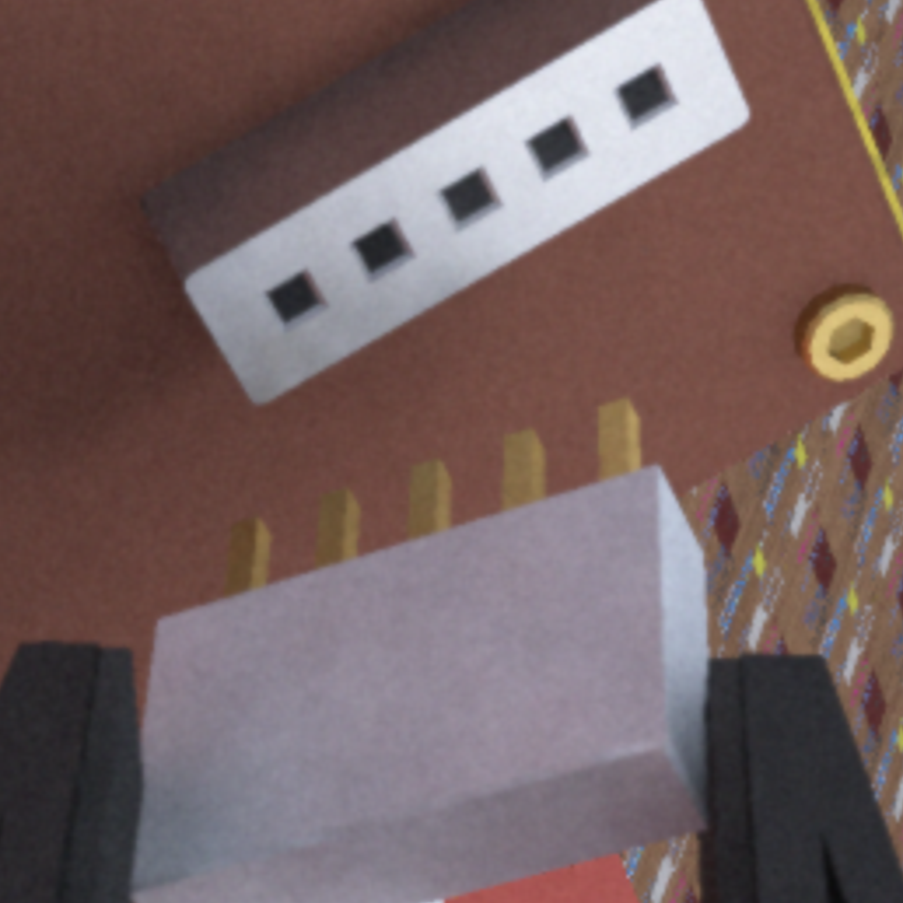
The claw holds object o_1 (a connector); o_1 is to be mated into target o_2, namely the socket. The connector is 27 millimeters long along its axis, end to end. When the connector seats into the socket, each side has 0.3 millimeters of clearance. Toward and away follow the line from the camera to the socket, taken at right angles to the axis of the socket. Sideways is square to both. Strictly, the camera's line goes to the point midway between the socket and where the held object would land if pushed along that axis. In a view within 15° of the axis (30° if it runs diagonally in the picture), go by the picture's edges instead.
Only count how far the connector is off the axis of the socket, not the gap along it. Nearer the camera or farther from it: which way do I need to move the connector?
Nearer the camera.
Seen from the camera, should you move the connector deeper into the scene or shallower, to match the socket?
Shallower
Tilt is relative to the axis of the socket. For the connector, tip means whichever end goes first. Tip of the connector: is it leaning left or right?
Right.
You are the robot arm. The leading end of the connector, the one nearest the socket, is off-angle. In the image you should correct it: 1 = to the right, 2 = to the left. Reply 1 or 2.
2
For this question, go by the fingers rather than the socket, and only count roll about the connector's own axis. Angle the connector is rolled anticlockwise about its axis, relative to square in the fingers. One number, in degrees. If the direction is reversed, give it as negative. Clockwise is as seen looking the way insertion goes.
+23
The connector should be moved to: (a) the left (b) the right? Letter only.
b
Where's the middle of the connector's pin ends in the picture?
(431, 472)
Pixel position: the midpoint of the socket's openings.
(469, 199)
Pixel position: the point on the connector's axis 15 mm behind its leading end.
(421, 676)
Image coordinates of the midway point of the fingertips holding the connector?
(418, 728)
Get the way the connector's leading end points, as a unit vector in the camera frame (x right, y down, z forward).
[0.08, -0.68, 0.73]
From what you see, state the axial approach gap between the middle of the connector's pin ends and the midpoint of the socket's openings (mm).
5.9
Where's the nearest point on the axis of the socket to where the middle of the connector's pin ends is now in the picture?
(508, 252)
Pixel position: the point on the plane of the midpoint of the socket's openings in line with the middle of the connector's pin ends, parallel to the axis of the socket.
(395, 415)
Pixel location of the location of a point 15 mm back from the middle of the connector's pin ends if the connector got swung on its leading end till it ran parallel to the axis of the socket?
(530, 633)
